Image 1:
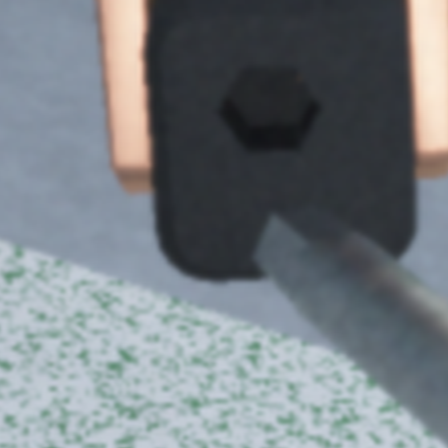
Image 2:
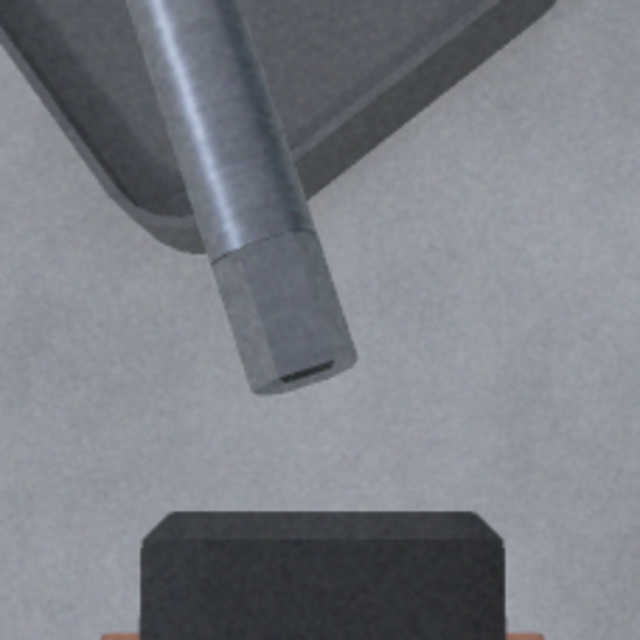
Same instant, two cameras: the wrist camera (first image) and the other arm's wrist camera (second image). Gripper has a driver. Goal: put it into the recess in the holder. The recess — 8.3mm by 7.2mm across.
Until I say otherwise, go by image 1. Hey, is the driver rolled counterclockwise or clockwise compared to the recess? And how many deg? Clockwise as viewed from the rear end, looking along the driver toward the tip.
counterclockwise, 2 degrees
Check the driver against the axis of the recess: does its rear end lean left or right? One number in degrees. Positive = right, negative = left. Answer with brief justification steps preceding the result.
Tip at x=299, y=247
20 mm back along its center line: x=380, y=315
If it were straight, that would be at x=295, y=324
The difference has a component of 84.1 px right
At about 13.65 px/mm, that's 84.1 / 13.65 = 6.2 mm
Its rear end leans asin(6.2 / 20) = 18° that way, so its tip points left
Answer: 18
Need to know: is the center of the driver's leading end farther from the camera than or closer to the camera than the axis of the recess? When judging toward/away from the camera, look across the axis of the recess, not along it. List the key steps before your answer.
Image 1: tip at x=299, y=247, recess at x=269, y=111
Image 2: tip at x=307, y=381, recess at x=337, y=514
Let g be the gap along the axis, d the offset away from image 1's camera, and s the offset to the right in image 1
s ≈ 3.2 mm
In image 1 it looks 11.0 mm out along the axis: 0.24 g + 0.97 d - 0.03 s = 11.0
In image 2 it looks 9.3 mm out along the axis: 1.0 g - 0.03 d = 9.3
Solving: g = 9.6 mm, d = 9.1 mm
Answer: farther
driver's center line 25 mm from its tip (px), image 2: x=202, y=59
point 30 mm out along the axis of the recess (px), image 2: x=336, y=66
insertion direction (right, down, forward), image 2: [0.00, 0.98, -0.19]
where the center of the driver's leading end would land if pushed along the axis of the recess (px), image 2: x=307, y=518
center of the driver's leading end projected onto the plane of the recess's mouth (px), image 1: x=300, y=214
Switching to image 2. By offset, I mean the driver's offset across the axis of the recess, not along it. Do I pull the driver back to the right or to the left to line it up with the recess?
right
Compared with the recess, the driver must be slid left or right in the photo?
Right
